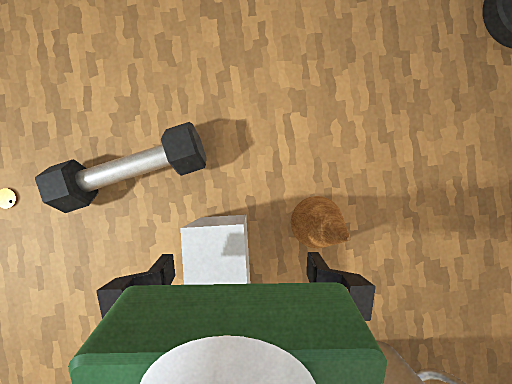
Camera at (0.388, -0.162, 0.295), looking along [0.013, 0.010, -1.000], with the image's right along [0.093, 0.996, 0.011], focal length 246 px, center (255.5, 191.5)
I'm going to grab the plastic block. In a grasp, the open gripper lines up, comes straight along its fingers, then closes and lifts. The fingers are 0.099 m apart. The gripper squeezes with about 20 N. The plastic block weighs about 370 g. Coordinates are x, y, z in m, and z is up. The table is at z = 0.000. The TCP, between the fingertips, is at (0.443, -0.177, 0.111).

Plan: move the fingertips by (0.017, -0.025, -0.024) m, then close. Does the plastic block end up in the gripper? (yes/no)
no

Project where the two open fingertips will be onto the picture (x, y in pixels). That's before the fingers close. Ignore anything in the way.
(156, 278) and (273, 276)
